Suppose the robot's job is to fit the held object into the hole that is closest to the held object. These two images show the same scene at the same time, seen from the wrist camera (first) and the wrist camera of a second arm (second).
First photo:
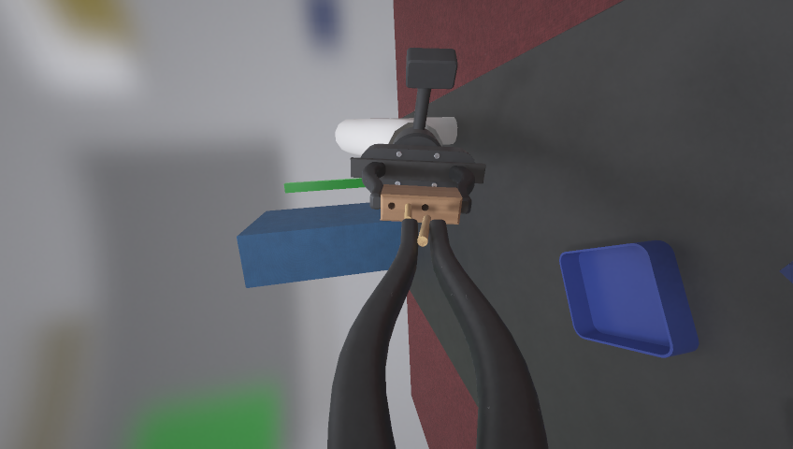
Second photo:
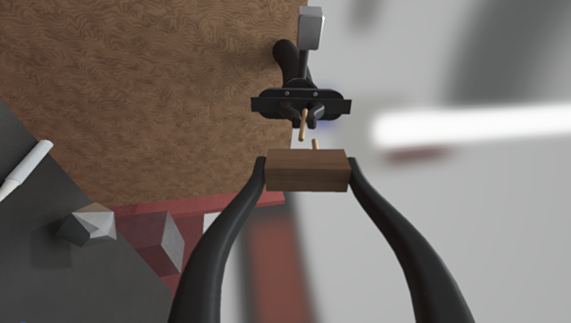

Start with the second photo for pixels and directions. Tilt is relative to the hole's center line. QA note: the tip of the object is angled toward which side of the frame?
Left
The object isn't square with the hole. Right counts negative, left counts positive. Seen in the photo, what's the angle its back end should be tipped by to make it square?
7°
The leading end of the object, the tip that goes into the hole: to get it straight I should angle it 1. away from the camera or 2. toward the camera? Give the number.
2
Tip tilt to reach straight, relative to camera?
9° toward the camera.
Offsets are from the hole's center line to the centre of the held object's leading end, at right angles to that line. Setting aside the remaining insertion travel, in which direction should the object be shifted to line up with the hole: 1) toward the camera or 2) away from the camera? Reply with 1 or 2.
2
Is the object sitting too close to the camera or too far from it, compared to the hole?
Too close
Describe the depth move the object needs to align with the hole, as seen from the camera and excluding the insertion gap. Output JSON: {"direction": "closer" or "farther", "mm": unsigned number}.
{"direction": "farther", "mm": 1.3}
